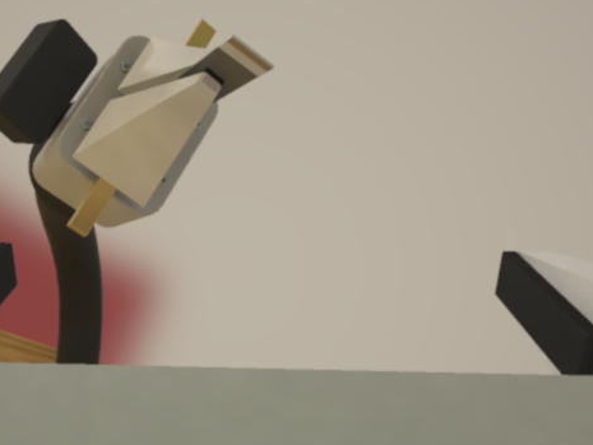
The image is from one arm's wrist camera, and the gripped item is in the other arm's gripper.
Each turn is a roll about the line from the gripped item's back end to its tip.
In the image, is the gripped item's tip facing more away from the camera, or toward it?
toward
